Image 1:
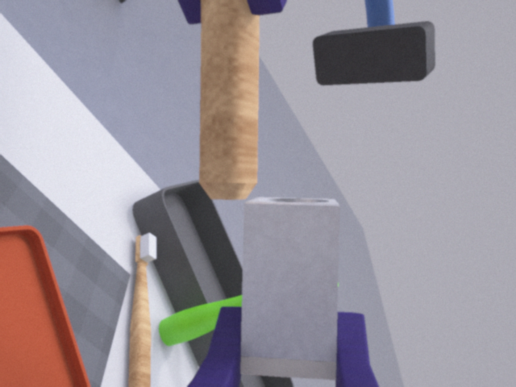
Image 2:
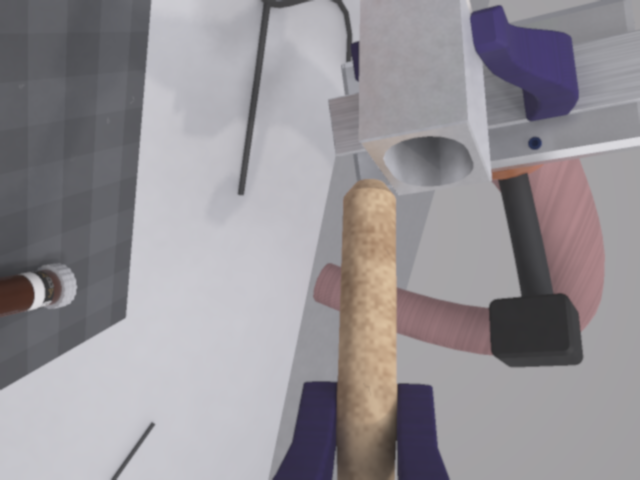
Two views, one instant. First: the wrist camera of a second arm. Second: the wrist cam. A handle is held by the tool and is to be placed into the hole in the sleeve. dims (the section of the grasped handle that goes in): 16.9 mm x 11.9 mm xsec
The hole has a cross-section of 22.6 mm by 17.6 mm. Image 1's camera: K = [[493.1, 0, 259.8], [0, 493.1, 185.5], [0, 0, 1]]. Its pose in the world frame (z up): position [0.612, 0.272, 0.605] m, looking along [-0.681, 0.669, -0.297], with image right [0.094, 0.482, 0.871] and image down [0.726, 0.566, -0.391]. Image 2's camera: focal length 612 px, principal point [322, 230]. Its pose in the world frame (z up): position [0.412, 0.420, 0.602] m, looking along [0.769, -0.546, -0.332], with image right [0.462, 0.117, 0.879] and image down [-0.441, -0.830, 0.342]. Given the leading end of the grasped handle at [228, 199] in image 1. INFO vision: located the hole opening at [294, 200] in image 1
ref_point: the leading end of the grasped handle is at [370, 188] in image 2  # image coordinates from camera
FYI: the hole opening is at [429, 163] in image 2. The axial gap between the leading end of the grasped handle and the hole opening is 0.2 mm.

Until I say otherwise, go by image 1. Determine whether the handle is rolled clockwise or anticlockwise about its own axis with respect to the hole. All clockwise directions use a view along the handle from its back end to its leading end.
Clockwise

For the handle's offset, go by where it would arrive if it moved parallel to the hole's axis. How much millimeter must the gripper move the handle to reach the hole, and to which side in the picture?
16.4 mm to the right

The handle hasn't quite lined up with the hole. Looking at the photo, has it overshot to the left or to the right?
It has overshot to the left.

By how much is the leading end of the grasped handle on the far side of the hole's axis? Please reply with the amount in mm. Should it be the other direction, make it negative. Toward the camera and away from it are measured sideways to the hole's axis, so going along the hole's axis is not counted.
-5.3

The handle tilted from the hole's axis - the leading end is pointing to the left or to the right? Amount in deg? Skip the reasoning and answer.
0.4 degrees right

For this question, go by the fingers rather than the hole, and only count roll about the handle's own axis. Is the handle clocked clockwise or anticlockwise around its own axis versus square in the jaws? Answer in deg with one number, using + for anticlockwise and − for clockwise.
0.0
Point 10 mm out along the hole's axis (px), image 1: [294, 161]
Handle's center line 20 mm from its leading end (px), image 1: [229, 117]
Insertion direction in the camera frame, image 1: [-0.02, 1.00, 0.02]
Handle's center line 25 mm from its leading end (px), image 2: [368, 292]
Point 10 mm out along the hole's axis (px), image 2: [430, 206]
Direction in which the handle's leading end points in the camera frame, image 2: [0.04, -0.93, 0.38]
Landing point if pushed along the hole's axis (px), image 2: [370, 188]
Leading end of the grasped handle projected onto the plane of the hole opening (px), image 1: [228, 199]

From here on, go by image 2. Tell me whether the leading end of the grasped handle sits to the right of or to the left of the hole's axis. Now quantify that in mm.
13.1 mm left

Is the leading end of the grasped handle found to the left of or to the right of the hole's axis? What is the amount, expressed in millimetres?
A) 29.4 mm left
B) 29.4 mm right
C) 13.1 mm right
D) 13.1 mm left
D
